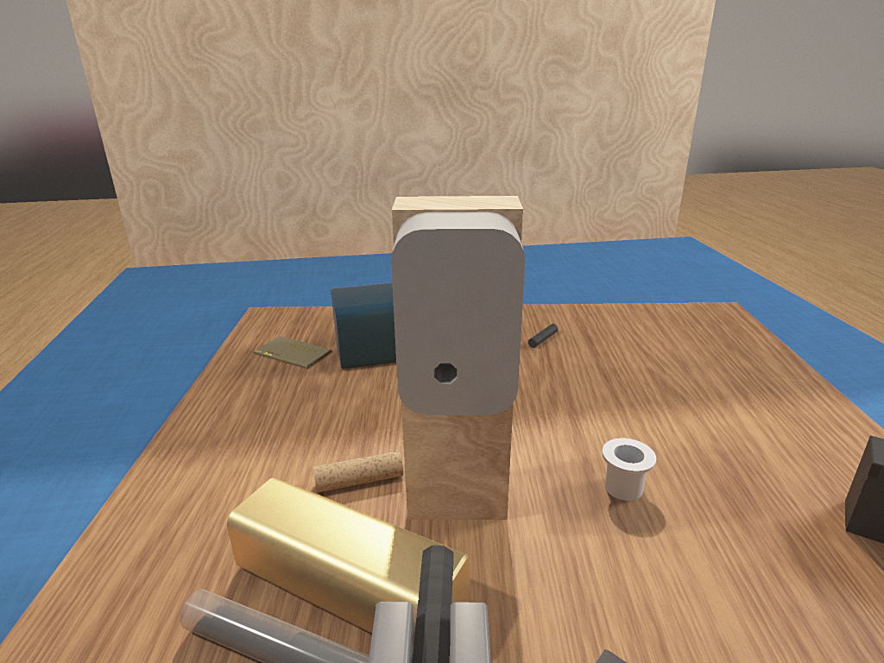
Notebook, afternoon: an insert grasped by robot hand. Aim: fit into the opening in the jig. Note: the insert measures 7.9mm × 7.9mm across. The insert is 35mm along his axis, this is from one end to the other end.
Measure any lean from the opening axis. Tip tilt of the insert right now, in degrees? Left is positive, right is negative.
-2°

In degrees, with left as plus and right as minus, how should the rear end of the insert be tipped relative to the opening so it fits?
-2°

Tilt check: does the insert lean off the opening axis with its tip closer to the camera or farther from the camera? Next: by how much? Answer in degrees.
closer, 7 deg

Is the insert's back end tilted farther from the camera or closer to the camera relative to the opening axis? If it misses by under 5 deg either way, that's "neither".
farther

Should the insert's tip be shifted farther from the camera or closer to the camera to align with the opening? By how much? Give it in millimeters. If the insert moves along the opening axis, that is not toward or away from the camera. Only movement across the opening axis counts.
closer, 1 mm
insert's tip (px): (438, 554)
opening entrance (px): (445, 373)
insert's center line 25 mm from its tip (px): (431, 652)
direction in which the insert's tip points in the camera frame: [0.05, -0.54, 0.84]
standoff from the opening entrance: 90 mm
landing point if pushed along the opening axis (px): (442, 375)
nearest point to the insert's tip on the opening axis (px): (443, 552)
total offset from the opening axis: 1 mm
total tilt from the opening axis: 7 deg
